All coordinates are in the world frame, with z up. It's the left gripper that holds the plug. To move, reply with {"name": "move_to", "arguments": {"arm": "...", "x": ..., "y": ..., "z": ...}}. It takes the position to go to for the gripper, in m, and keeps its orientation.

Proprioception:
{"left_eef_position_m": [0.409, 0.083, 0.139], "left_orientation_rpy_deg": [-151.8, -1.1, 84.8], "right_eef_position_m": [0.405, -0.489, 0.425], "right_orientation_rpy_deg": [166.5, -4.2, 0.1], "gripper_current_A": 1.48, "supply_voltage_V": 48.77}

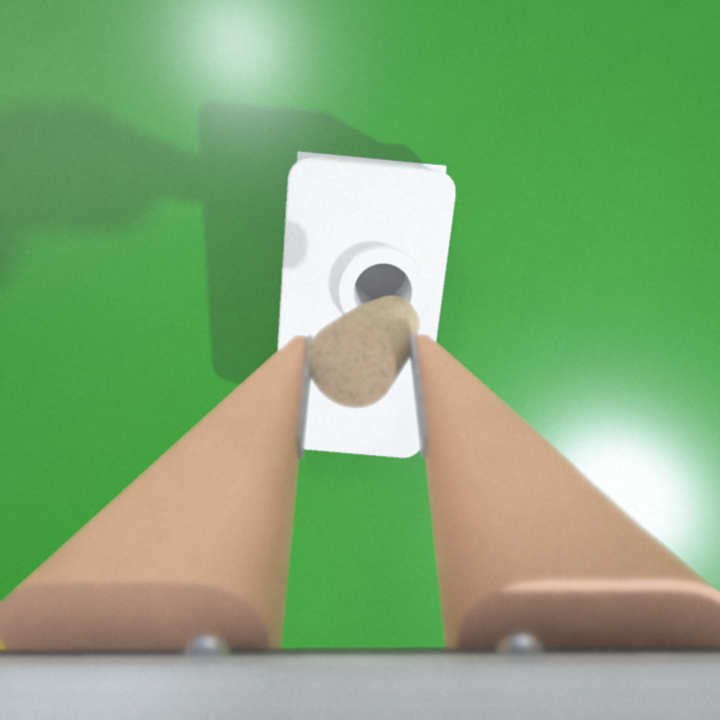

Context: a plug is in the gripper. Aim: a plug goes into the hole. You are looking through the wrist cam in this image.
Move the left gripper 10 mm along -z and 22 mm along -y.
{"name": "move_to", "arguments": {"arm": "left", "x": 0.409, "y": 0.061, "z": 0.129}}
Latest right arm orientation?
[166.5, -4.2, 0.1]
